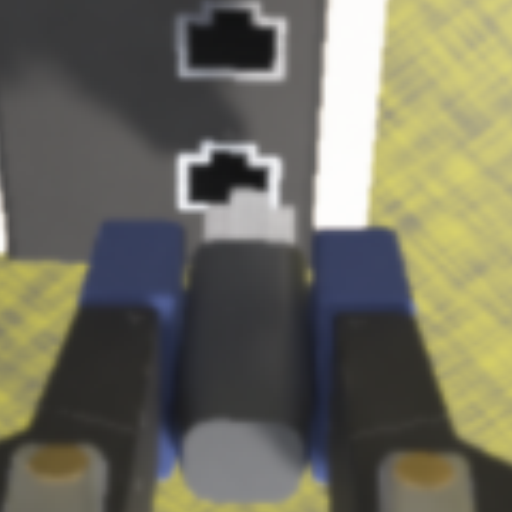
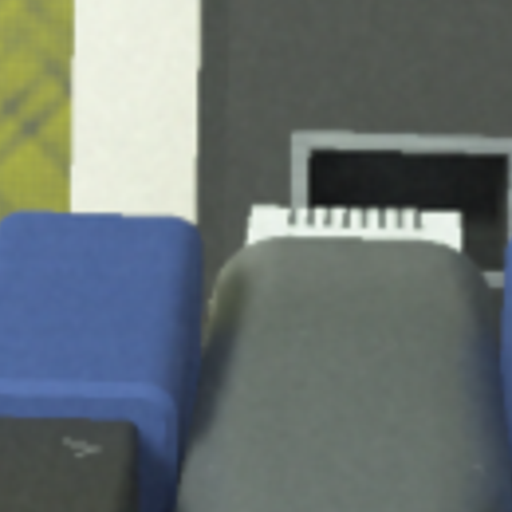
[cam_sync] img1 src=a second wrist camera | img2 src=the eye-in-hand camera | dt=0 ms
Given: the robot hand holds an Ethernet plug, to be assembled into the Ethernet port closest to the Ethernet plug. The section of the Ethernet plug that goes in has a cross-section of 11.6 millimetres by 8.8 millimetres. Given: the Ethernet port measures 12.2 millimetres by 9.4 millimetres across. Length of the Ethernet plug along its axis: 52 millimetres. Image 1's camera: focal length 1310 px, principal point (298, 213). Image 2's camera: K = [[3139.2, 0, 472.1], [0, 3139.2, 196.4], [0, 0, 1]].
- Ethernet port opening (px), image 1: (228, 184)
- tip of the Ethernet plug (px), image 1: (249, 226)
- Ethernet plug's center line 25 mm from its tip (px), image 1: (246, 323)
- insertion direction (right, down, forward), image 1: [-0.02, -0.58, 0.82]
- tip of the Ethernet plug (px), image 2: (353, 264)
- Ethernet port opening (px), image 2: (407, 209)
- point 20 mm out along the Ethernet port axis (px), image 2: (410, 256)
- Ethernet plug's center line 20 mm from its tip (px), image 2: (350, 380)
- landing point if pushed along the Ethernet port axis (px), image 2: (355, 235)
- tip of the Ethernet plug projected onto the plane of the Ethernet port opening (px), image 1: (250, 175)
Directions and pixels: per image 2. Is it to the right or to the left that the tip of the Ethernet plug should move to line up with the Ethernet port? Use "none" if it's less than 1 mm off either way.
right
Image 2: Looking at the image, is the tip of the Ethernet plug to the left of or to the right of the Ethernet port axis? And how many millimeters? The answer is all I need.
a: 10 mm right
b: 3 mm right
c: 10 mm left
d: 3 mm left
d
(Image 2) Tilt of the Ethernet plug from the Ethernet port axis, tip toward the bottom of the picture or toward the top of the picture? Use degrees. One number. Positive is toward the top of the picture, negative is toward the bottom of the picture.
8.8
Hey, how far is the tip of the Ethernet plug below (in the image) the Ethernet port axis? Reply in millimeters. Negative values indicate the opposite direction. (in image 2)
2
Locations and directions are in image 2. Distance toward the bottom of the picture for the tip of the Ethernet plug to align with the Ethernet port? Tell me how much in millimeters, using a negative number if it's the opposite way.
-2
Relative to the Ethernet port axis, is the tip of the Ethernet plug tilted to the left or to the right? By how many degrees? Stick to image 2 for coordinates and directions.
0.1° right
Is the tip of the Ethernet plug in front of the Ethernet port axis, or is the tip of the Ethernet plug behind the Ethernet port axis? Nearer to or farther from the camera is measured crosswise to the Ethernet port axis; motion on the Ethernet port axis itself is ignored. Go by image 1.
in front
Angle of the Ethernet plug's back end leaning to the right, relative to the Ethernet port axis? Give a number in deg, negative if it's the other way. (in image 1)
-0.3
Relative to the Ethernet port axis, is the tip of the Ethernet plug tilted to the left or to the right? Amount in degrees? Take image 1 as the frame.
0.3° right
